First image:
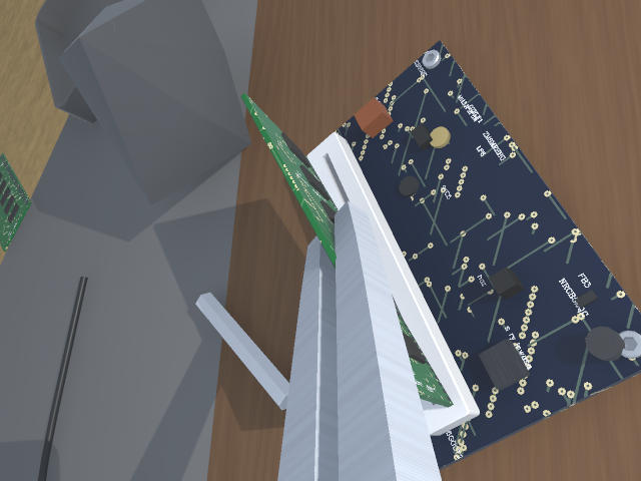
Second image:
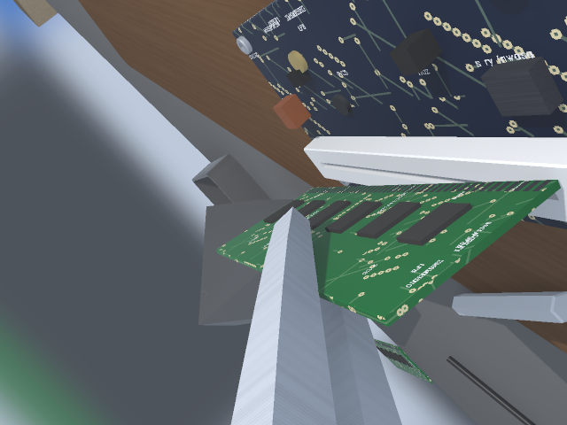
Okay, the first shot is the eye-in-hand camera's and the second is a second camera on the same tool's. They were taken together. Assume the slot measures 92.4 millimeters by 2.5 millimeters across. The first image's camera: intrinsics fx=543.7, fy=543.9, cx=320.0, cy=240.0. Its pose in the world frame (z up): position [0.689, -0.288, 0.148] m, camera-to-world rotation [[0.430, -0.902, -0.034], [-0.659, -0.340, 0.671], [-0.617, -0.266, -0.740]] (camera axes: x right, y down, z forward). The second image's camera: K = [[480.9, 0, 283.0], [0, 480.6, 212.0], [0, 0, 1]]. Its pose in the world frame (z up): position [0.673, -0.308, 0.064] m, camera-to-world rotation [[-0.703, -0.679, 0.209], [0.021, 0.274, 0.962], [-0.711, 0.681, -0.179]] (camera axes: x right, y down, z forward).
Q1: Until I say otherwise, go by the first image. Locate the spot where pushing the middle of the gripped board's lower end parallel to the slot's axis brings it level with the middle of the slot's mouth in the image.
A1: [375, 268]

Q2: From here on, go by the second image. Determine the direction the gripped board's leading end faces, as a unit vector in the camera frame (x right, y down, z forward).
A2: [0.80, -0.51, 0.32]

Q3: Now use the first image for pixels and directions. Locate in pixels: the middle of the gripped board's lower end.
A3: [368, 265]

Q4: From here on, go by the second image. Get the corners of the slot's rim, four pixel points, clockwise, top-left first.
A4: [320, 162], [546, 189], [551, 199], [324, 167]

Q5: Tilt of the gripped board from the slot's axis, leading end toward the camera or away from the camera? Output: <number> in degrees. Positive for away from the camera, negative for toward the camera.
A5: 10

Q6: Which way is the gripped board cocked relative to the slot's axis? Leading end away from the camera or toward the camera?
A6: away

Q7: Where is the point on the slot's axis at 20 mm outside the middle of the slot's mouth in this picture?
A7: [346, 227]

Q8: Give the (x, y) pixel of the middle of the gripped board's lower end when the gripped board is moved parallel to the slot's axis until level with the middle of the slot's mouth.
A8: [406, 176]

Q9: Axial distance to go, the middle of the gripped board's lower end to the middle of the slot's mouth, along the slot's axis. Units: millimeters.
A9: 4.3 mm

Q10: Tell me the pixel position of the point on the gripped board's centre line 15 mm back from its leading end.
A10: [350, 217]

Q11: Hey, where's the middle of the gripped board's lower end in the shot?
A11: [395, 187]

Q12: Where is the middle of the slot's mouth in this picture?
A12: [399, 175]

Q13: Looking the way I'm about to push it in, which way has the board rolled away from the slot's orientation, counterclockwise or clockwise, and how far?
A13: Counterclockwise, 5°.

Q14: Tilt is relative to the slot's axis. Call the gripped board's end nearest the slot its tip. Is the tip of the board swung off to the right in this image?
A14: Yes.

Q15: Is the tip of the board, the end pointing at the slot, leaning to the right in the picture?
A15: Yes

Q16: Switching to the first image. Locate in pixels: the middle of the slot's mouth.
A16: [372, 260]

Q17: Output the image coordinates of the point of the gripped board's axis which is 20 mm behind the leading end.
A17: [342, 243]

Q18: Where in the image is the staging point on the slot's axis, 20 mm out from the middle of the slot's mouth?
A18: [333, 243]

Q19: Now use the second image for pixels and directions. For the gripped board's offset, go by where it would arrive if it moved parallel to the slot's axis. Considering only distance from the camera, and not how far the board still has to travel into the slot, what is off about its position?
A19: It is too close to the camera

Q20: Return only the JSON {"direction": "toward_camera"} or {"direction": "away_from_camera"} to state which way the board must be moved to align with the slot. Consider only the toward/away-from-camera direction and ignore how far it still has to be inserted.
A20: {"direction": "away_from_camera"}
